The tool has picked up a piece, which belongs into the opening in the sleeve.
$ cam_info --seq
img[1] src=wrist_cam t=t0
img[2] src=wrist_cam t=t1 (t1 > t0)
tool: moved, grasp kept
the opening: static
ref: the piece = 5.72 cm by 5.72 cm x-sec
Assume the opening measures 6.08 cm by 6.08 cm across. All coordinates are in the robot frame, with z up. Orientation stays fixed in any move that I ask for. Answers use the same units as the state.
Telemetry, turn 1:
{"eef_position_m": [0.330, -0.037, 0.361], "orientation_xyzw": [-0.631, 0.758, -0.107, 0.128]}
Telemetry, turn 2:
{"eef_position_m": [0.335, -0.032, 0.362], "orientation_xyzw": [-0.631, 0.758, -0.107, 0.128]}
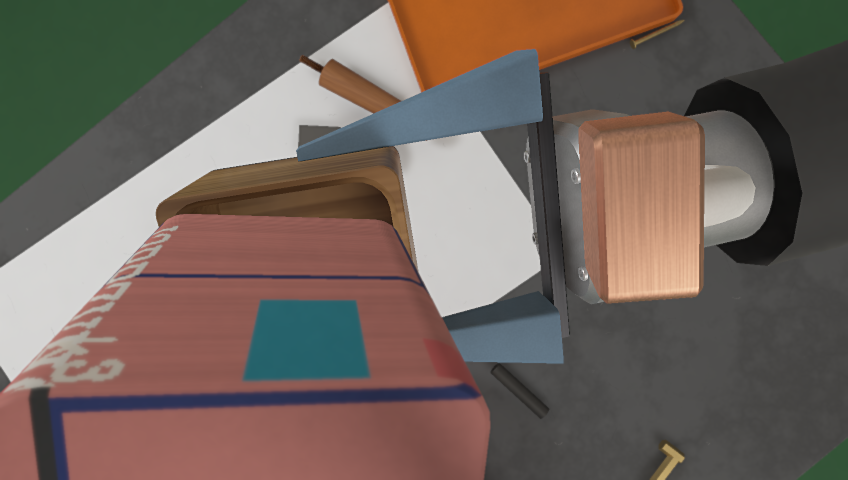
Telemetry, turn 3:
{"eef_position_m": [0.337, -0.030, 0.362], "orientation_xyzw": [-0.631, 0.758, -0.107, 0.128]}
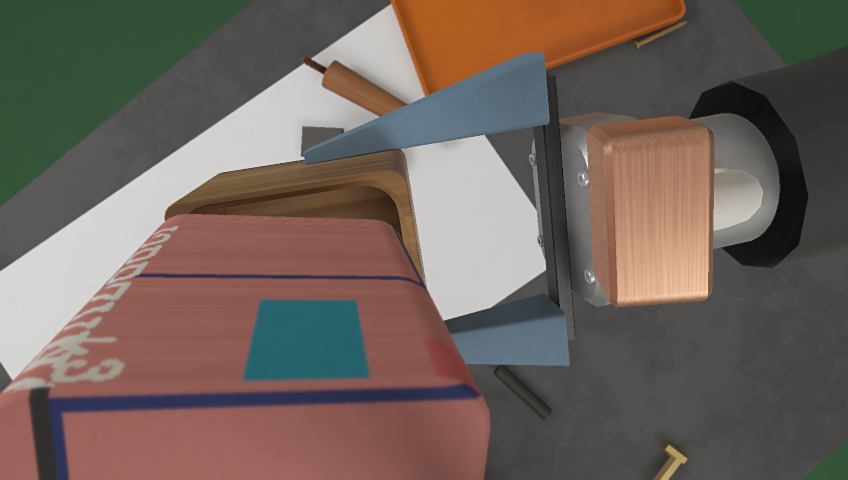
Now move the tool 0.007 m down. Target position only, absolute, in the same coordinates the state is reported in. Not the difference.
[0.337, -0.030, 0.355]
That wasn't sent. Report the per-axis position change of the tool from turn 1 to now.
[0.007, 0.007, 0.001]
